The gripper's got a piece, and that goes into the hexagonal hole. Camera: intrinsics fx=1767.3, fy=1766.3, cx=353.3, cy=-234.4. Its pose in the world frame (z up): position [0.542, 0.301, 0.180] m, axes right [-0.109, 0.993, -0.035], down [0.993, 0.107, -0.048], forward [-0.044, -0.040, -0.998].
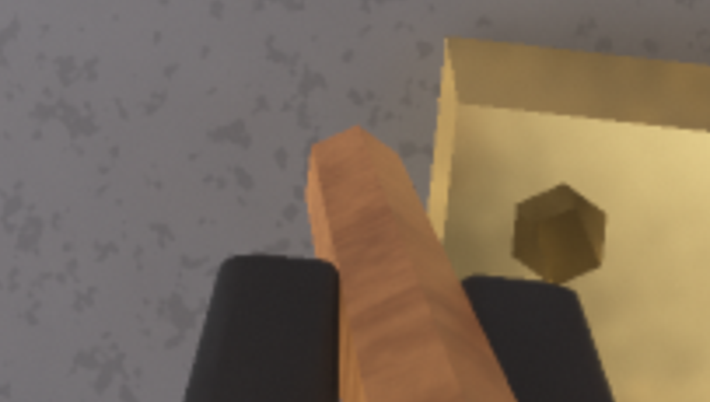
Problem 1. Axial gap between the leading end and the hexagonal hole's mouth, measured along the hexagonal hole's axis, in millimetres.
Can't tell exactly from nearly end-on: about 0 to 10 mm. A look from the side would help.

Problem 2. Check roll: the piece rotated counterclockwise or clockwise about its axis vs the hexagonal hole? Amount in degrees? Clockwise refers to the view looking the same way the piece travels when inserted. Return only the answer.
0.0 deg

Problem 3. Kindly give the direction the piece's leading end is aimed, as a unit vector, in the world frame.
[0.00, -0.10, -1.00]
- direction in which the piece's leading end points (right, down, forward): [-0.06, 0.04, 1.00]

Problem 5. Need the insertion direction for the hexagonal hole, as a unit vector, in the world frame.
[0.00, 0.00, -1.00]

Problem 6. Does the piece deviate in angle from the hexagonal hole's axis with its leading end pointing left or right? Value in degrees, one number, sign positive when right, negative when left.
-5.6

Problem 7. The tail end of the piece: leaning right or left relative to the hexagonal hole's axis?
right

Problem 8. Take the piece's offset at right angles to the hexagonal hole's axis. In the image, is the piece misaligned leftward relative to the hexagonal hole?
Yes

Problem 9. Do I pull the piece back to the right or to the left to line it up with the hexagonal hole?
right

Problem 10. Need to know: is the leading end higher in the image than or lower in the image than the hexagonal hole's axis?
higher

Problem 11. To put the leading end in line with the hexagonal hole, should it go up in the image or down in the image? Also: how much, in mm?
5 mm down
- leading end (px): (352, 175)
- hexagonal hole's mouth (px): (559, 234)
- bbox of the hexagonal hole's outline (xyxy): [511, 185, 606, 284]
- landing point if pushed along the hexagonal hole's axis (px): (353, 169)

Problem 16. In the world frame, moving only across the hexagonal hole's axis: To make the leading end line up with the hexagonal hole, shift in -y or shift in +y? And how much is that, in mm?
17 mm +y
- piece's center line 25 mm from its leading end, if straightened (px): (338, 244)
